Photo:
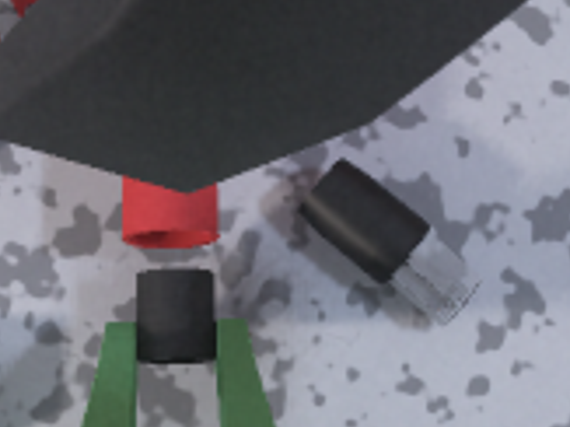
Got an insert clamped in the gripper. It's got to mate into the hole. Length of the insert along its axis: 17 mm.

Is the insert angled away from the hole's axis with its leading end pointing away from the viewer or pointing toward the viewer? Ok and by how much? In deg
0 degrees
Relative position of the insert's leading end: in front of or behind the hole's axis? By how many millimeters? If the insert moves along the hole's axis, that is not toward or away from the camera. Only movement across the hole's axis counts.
Unclear from this view: somewhere between 0 mm and 14 mm behind. A closer look or another angle would help.
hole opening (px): (170, 239)
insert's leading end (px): (175, 274)
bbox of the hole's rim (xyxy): [129, 230, 212, 247]
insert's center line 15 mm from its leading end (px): (176, 352)
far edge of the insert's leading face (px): (175, 281)
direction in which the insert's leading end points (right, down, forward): [-0.01, -0.91, 0.42]
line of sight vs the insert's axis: 80 degrees
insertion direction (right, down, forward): [-0.01, -0.91, 0.42]
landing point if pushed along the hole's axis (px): (174, 245)
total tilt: 0 degrees
